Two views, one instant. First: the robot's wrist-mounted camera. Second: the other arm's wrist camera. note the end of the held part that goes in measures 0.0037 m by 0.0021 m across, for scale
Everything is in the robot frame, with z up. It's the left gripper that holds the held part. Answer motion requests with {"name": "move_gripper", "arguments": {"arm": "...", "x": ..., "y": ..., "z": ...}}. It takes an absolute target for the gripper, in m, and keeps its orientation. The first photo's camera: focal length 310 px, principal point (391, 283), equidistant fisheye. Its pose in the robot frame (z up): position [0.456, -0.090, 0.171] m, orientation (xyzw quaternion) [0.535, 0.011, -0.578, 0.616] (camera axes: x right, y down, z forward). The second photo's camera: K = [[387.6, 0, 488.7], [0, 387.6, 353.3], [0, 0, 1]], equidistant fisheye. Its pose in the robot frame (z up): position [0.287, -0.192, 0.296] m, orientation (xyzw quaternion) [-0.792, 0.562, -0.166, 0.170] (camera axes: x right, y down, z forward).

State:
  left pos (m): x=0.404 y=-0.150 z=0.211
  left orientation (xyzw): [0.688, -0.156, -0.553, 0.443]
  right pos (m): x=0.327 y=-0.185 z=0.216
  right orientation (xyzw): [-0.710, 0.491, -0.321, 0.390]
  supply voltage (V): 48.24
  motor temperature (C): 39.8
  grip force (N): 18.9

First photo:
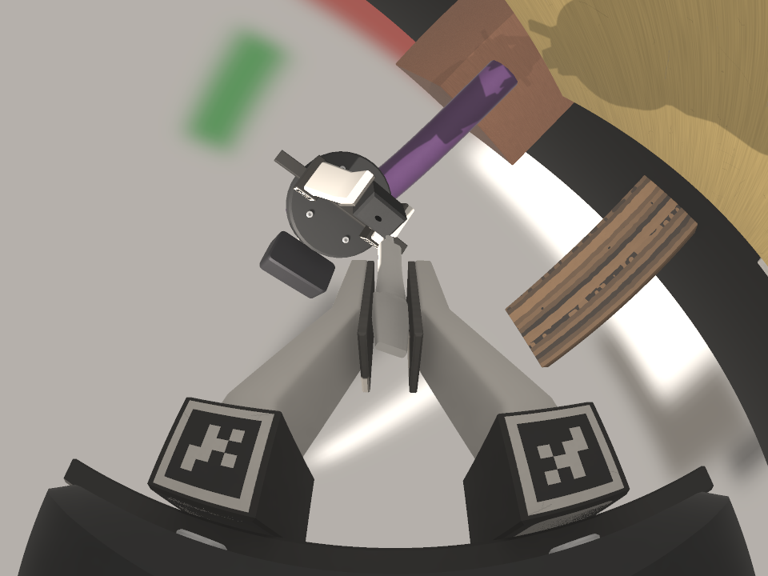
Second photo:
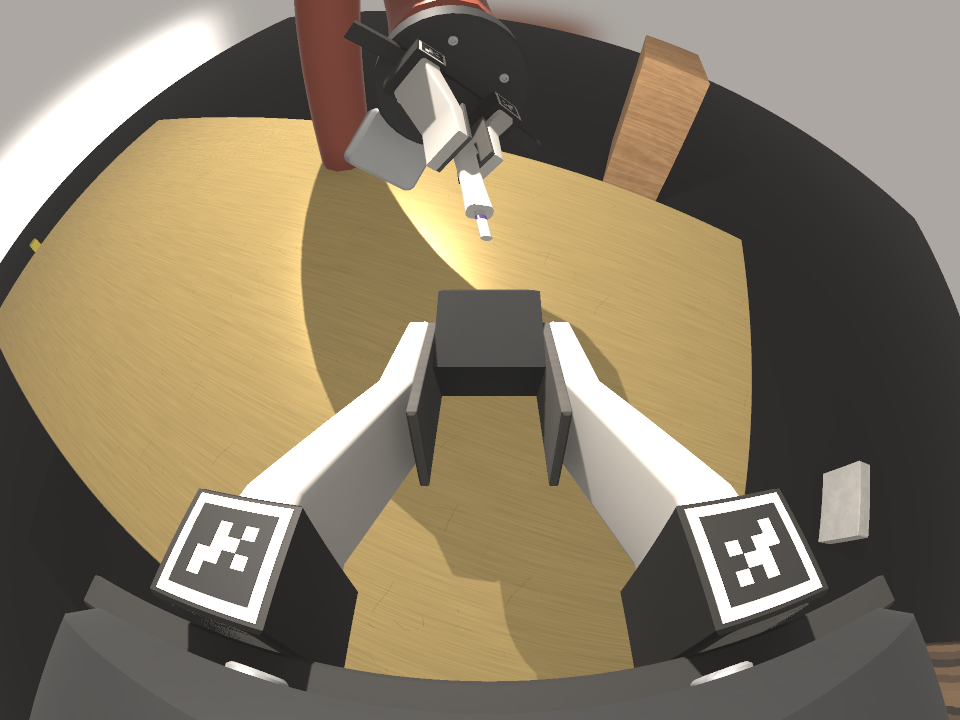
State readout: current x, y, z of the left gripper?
x=0.404 y=-0.150 z=0.211
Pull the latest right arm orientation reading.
[-0.710, 0.491, -0.321, 0.390]
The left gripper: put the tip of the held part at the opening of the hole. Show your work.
Now at x=0.404 y=-0.150 z=0.211
Move by x=-0.025 y=-0.008 z=0.005
x: 0.404 - 0.025 = 0.379
y: -0.150 - 0.008 = -0.158
z: 0.211 + 0.005 = 0.216
Answer: {"name": "move_gripper", "arguments": {"arm": "left", "x": 0.379, "y": -0.158, "z": 0.216}}
